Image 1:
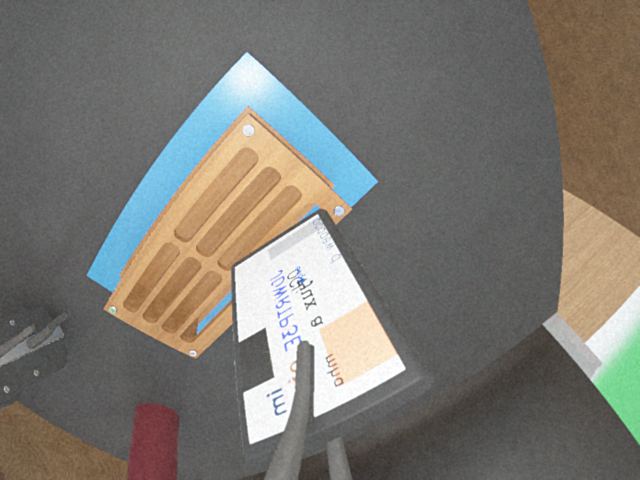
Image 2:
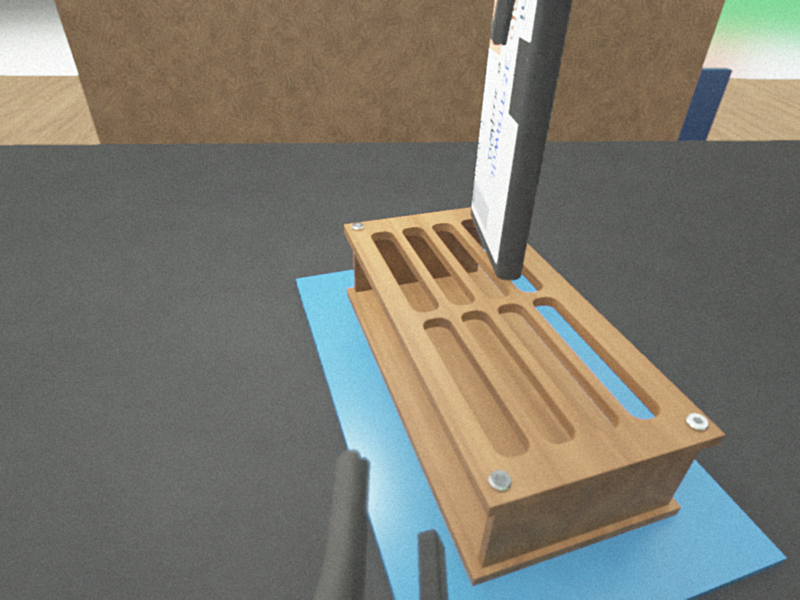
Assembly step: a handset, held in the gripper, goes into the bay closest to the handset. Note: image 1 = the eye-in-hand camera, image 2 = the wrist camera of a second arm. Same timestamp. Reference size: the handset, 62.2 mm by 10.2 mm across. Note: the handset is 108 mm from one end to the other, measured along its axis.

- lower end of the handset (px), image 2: (493, 243)

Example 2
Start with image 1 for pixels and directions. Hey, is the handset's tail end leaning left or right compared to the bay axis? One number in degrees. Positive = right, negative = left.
2

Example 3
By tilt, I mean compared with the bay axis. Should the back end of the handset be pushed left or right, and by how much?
Left, 2°

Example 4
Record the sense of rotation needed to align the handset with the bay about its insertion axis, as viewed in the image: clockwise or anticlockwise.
anticlockwise
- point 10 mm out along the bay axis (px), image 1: (279, 255)
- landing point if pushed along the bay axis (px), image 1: (278, 240)
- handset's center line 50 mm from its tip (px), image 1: (296, 304)
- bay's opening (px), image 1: (277, 245)

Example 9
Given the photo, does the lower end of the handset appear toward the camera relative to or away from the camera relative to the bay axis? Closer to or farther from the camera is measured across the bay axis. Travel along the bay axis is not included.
toward

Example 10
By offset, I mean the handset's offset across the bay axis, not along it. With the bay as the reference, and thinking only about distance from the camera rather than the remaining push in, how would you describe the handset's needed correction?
Further from the camera
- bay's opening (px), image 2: (498, 251)
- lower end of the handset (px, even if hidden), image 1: (279, 243)

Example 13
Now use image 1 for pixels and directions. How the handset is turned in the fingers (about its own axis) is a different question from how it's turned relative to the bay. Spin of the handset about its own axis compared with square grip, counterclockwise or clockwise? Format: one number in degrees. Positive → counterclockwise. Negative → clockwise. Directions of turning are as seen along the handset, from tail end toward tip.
0
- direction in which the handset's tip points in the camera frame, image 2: [-0.03, 0.82, 0.57]
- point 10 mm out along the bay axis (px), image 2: (501, 231)
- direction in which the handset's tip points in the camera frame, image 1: [-0.24, -0.48, 0.84]
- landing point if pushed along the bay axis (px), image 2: (492, 249)

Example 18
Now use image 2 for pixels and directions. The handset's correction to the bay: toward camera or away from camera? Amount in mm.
Toward camera, 1.4 mm.

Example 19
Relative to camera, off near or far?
Far
